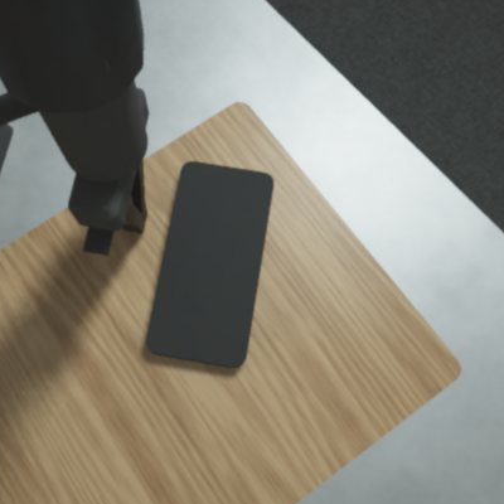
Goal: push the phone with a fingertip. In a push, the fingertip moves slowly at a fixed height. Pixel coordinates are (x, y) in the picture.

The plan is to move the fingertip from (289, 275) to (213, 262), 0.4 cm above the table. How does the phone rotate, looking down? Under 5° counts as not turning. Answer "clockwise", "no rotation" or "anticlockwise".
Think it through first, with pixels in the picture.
In the picture, it goes mostly left.
The center of mass is at (212, 260).
The push's line passes through the center of mass.
Pushing left, through the center of mass, slides it with almost no turn.
Answer: no rotation
